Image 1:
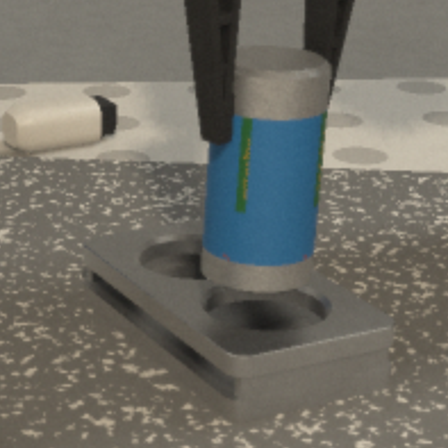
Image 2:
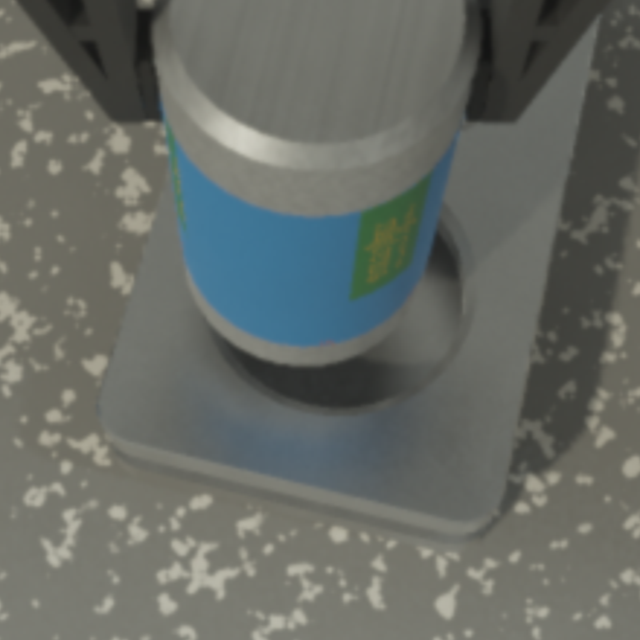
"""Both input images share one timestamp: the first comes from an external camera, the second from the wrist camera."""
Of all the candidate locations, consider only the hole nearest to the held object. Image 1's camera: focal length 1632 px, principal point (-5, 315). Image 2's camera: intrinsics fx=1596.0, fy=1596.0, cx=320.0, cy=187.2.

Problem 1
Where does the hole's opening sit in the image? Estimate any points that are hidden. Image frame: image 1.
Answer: (265, 303)

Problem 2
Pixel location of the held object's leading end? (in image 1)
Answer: (255, 277)

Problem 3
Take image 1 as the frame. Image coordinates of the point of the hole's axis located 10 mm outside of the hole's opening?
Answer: (267, 275)

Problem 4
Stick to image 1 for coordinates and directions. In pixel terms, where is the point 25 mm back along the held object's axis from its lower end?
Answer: (261, 202)

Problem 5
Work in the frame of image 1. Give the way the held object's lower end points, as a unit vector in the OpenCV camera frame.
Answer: [-0.01, 0.92, 0.39]

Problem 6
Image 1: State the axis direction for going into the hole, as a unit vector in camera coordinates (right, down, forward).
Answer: [0.01, 0.91, 0.41]

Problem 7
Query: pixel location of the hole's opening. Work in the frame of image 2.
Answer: (338, 281)

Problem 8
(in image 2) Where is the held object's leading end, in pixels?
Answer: (304, 254)

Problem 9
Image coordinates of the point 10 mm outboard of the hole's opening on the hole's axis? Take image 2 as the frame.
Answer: (339, 257)

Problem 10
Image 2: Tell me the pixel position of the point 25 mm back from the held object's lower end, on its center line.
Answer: (308, 186)

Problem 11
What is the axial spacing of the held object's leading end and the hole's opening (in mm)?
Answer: 10.6

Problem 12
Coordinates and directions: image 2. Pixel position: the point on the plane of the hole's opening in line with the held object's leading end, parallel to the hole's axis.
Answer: (305, 279)

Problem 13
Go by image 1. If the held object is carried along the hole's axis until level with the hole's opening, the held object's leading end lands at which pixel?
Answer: (253, 307)

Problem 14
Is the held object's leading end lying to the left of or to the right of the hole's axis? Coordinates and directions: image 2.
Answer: left

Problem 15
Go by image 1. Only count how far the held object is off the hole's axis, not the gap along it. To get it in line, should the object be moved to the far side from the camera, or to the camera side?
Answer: To the far side from the camera, 3.5 mm.

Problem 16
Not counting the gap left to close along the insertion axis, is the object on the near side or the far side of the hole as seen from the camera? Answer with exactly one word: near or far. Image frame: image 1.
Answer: near

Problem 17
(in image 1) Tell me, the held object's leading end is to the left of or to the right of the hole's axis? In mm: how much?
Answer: 3.7 mm left
